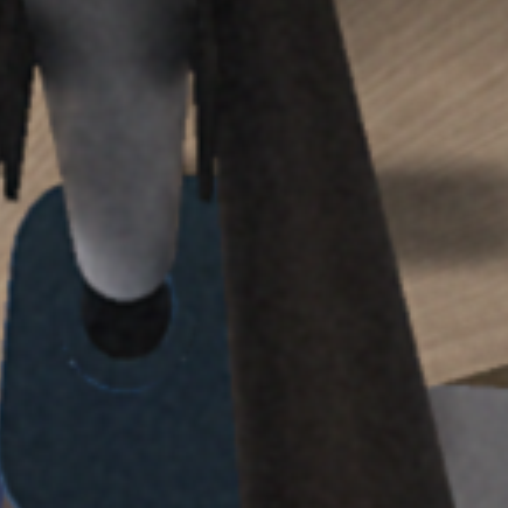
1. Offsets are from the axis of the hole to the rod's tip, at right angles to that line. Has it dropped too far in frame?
No
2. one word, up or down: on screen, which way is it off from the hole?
up
